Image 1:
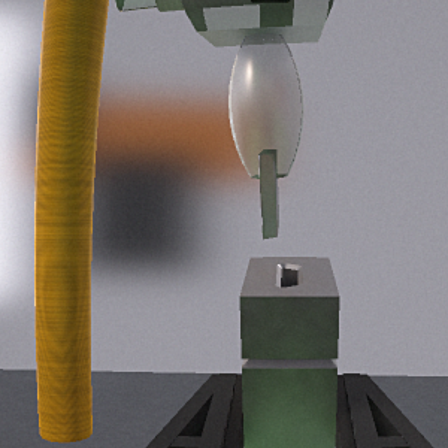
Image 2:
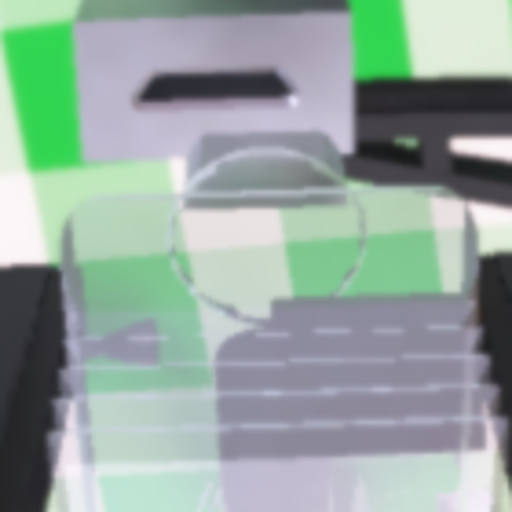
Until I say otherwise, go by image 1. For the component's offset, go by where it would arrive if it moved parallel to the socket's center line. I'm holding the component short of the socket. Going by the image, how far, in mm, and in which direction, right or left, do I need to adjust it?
2 mm, right
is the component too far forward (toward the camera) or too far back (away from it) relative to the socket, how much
too far forward, 4 mm
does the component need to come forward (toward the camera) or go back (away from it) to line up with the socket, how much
back, 4 mm
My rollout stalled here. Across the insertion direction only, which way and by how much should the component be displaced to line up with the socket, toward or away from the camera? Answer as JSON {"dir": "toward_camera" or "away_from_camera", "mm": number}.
{"dir": "away_from_camera", "mm": 4}
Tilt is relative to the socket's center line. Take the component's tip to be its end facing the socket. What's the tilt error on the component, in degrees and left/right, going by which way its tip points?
2° right
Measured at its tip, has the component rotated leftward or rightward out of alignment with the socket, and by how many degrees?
Rightward, 2°
